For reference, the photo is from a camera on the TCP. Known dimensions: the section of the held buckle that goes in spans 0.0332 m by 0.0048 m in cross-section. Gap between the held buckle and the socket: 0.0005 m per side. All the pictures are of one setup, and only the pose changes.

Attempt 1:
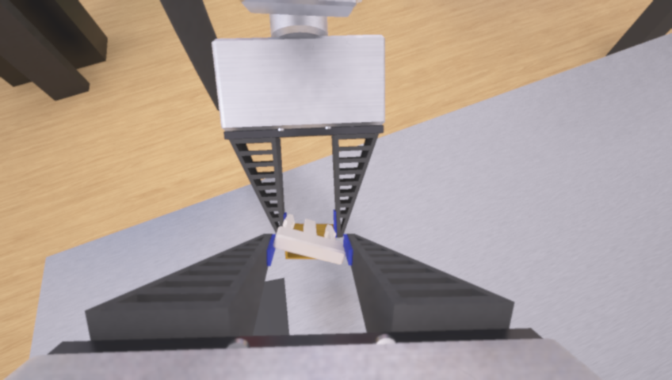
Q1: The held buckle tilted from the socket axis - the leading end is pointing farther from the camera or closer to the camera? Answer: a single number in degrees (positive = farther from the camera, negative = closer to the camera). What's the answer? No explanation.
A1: +17

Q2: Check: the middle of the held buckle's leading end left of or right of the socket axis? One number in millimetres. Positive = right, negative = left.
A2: -1.4

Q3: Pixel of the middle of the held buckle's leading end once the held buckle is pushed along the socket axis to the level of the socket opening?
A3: [309, 219]

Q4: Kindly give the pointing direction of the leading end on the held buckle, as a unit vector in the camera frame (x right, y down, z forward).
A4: [-0.07, -0.22, 0.97]

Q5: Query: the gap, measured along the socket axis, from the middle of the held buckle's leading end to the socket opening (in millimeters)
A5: 4.2

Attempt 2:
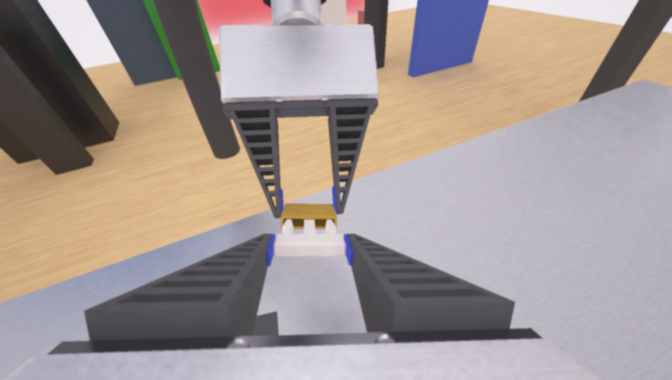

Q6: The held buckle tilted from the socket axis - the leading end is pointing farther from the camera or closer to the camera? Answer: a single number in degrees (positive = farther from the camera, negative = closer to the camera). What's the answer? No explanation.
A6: 0

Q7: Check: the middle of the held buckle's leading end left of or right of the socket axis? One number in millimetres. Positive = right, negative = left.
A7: 0.0

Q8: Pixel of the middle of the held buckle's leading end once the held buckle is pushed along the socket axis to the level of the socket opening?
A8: [309, 222]

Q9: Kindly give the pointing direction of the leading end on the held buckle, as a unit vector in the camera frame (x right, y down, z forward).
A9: [-0.08, -0.22, 0.97]

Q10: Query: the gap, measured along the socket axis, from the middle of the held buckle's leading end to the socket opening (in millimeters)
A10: 0.2

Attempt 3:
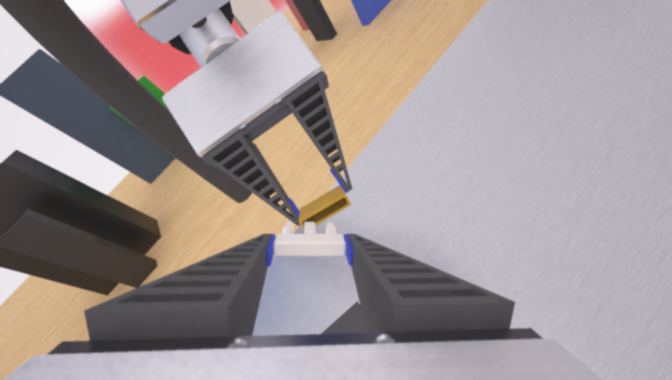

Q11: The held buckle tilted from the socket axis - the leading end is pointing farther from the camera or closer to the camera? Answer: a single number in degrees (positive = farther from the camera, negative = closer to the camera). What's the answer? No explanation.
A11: +3

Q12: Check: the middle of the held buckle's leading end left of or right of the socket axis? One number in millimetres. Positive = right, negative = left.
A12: -11.3

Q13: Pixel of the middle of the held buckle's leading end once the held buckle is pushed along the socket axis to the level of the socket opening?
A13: [309, 222]

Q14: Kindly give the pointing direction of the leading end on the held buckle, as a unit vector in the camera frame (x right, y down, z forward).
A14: [-0.07, -0.17, 0.98]

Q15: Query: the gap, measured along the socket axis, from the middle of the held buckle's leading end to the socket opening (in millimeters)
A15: 5.6

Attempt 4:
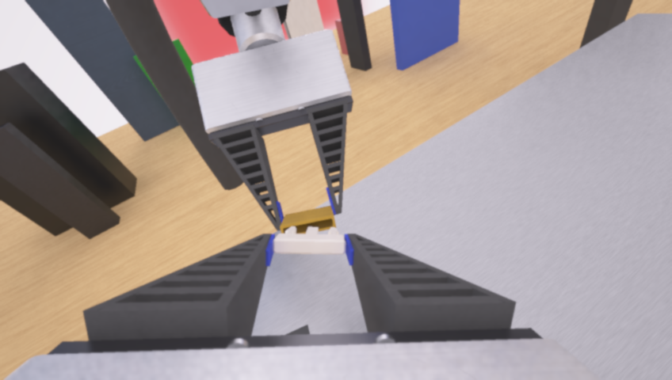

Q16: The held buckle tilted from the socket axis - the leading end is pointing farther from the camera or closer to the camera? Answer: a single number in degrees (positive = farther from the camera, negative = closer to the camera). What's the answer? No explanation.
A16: +6

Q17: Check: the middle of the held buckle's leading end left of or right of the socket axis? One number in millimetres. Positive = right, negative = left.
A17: +3.3

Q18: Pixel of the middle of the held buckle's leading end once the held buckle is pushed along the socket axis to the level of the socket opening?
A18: [313, 228]

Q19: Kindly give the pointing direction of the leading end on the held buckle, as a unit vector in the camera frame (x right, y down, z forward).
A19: [-0.01, -0.07, 1.00]

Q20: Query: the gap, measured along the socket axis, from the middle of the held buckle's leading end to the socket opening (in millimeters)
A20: 3.5
